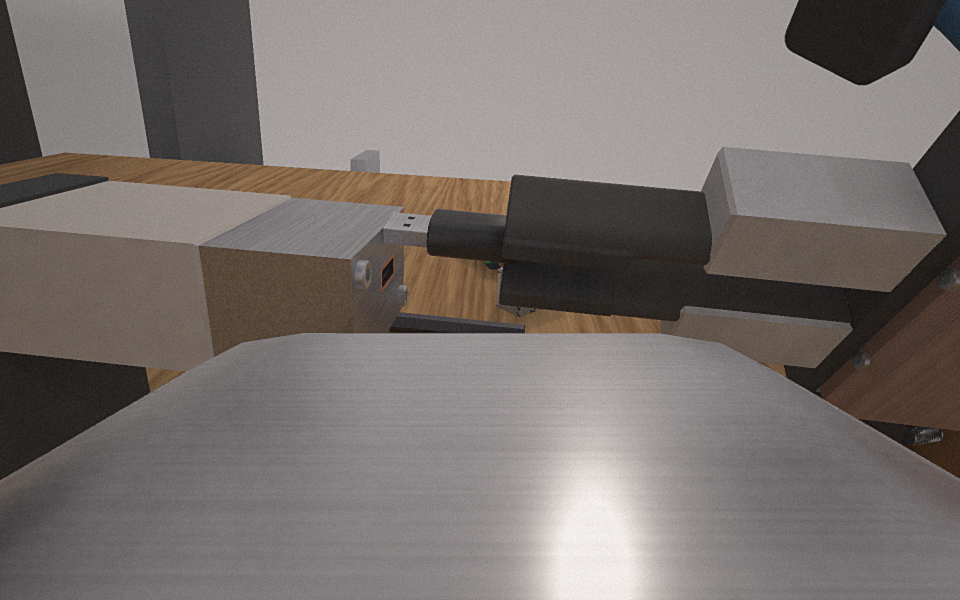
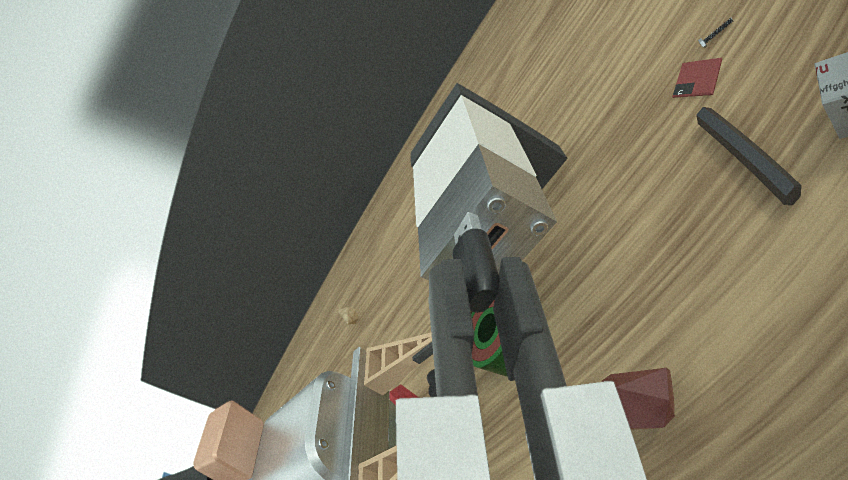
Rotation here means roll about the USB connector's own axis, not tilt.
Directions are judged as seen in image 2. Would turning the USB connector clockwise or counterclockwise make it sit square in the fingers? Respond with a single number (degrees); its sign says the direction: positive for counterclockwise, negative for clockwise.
24
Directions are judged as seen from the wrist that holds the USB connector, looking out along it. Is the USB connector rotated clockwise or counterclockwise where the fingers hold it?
Clockwise
